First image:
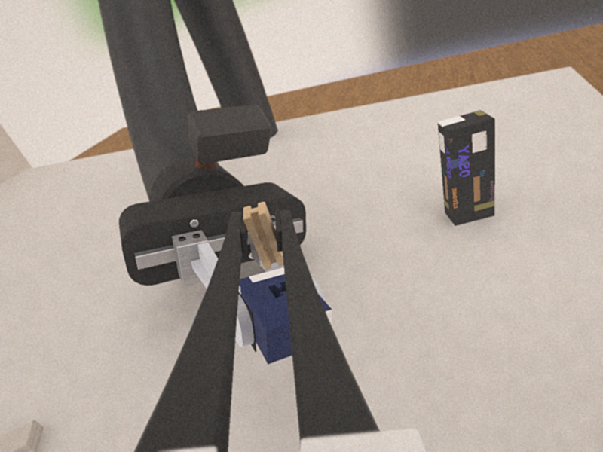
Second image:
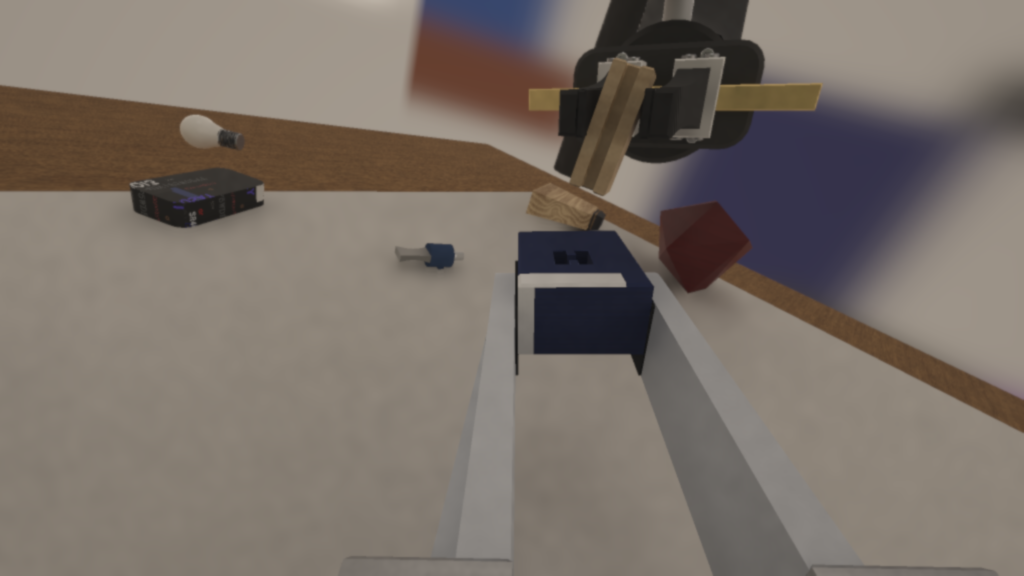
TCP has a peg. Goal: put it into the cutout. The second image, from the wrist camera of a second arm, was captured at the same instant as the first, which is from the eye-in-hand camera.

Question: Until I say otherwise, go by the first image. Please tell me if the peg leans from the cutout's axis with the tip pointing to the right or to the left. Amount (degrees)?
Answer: Right, 16°
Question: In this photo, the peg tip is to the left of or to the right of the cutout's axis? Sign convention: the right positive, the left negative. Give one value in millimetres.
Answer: -2.2
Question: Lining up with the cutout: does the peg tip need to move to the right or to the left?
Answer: Right
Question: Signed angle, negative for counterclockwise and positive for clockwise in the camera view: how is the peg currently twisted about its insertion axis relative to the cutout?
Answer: 21°
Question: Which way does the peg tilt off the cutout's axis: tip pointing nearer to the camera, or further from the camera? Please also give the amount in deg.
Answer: Further, 7°
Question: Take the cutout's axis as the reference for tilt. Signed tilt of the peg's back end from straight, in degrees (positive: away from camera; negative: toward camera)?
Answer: -7°
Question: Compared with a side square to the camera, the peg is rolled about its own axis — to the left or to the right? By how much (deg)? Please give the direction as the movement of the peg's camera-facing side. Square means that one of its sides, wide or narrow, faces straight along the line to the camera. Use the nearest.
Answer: Left, 11°
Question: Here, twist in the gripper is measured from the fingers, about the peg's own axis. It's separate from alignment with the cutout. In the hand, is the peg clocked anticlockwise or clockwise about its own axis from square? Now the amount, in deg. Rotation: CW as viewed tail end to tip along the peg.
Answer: Anticlockwise, 1°
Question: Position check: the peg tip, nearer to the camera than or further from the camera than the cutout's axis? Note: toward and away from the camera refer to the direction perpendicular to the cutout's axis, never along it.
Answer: Nearer
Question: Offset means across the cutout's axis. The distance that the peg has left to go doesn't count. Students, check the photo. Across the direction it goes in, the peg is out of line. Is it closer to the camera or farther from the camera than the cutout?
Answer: Closer
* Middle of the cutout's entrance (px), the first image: [281, 288]
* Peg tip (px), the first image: [274, 261]
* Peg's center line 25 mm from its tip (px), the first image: [254, 210]
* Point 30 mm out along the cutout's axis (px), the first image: [279, 226]
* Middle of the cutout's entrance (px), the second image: [572, 256]
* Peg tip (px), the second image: [589, 188]
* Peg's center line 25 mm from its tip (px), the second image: [635, 67]
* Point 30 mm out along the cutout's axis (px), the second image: [580, 121]
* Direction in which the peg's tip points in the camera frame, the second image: [-0.28, 0.86, 0.43]
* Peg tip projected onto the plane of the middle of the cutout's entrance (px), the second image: [584, 254]
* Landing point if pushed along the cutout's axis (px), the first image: [275, 293]
